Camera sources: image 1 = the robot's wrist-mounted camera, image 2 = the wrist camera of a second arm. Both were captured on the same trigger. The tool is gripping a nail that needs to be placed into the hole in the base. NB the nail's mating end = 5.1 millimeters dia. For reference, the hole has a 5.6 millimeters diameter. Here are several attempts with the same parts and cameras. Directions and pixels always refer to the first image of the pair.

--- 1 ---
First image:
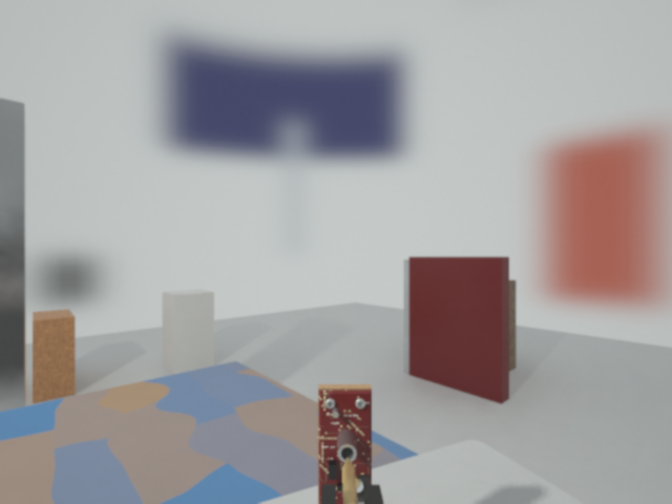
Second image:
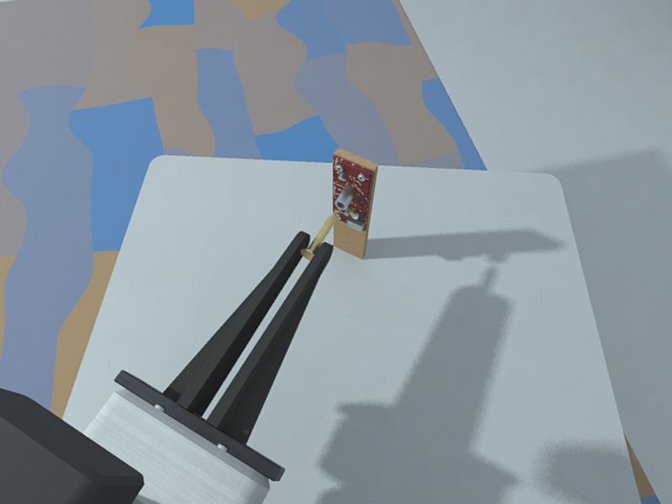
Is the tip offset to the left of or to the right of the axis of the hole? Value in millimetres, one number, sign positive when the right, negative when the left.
0.0

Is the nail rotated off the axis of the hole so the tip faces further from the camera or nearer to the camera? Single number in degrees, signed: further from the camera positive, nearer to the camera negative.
0.0

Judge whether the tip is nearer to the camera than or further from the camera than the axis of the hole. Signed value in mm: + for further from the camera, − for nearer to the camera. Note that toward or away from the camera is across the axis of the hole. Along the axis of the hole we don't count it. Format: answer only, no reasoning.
0.0
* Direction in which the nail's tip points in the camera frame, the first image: [0.00, 0.00, 1.00]
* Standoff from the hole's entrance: 3.7 mm

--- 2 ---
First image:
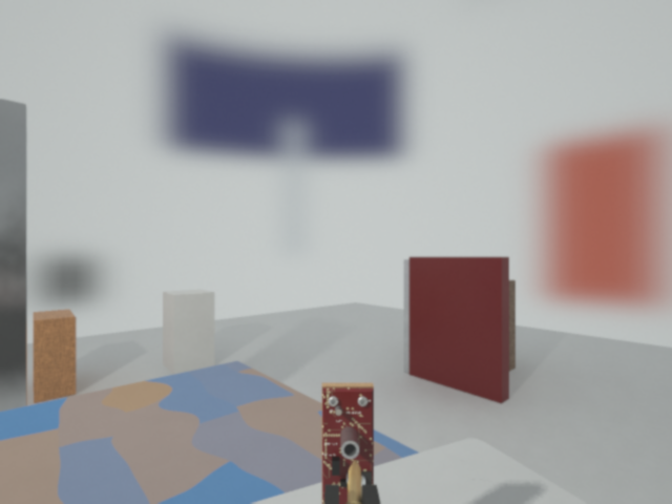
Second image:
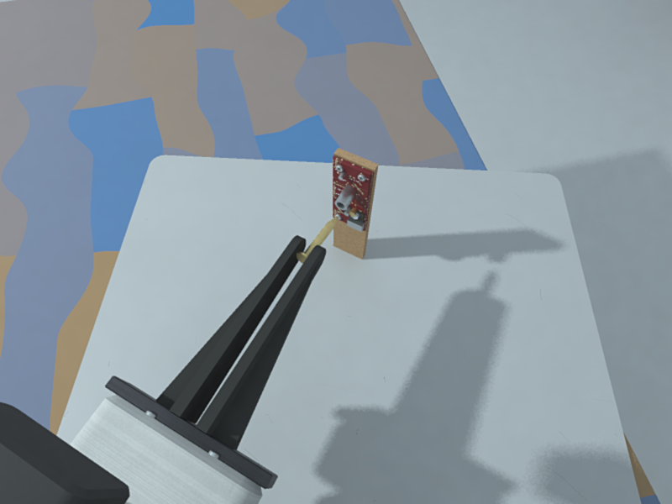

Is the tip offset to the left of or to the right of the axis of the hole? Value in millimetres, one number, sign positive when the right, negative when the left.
+1.8

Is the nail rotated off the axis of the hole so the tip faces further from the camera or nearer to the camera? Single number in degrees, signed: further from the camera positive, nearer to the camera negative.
+2.4

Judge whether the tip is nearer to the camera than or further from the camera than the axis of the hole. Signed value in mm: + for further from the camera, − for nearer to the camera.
+0.4
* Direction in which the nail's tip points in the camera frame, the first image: [0.07, 0.04, 1.00]
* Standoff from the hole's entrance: 7.7 mm

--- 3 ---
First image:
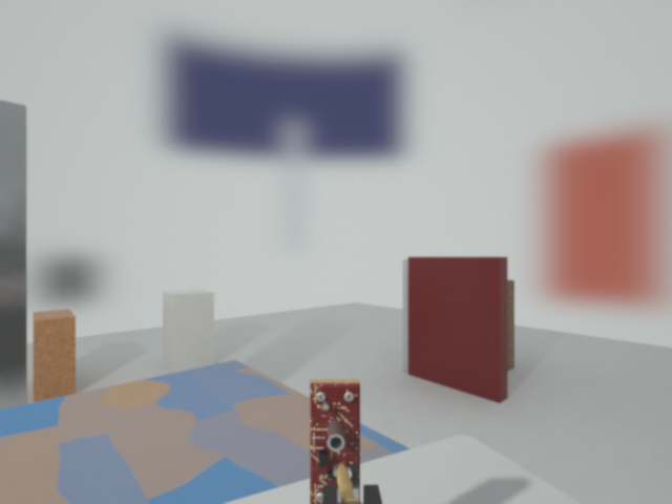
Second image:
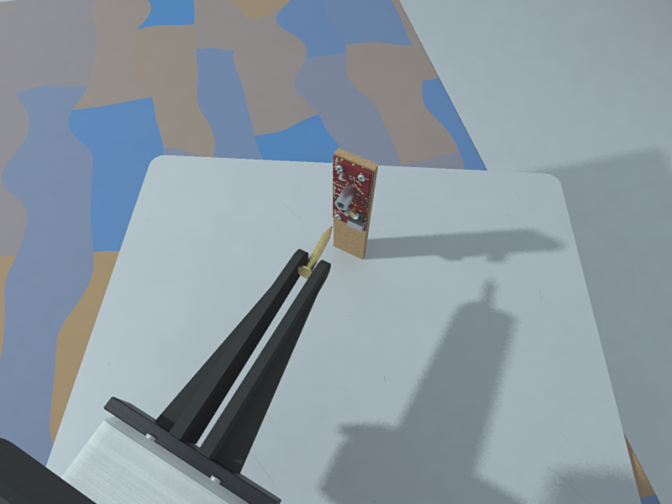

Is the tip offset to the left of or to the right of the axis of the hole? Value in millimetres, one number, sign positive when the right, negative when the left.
+2.0

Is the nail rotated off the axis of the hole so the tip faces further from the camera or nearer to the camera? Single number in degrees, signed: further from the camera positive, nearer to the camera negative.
+4.8

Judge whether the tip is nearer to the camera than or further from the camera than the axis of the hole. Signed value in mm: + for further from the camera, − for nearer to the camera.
+0.8
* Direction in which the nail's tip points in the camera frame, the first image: [-0.08, 0.09, 0.99]
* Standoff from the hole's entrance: 15.1 mm

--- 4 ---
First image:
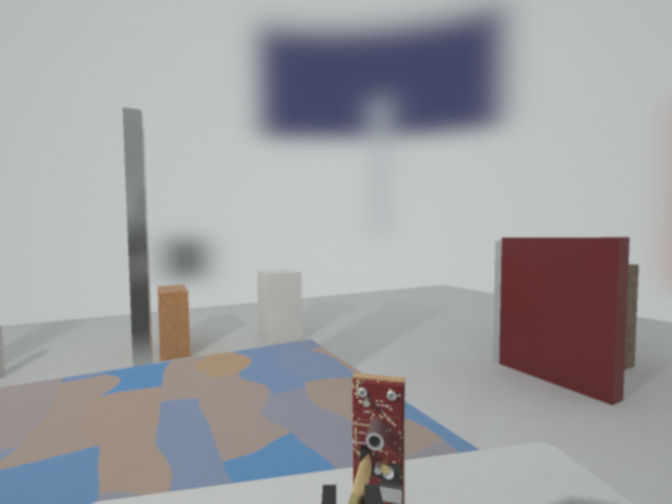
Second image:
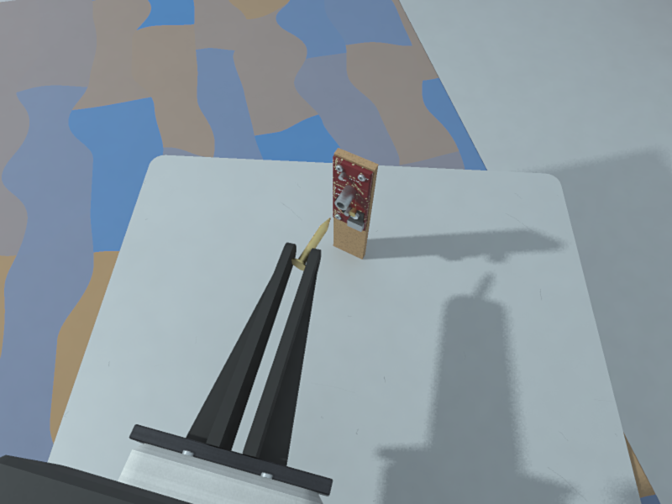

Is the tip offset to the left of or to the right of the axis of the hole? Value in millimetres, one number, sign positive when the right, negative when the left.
-1.2

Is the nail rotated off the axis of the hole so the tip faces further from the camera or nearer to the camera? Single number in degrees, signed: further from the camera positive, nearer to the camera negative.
-2.3

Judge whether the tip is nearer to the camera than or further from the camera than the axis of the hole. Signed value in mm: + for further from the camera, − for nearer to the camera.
-0.5
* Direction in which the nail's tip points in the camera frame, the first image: [0.26, -0.09, 0.96]
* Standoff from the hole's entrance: 11.3 mm
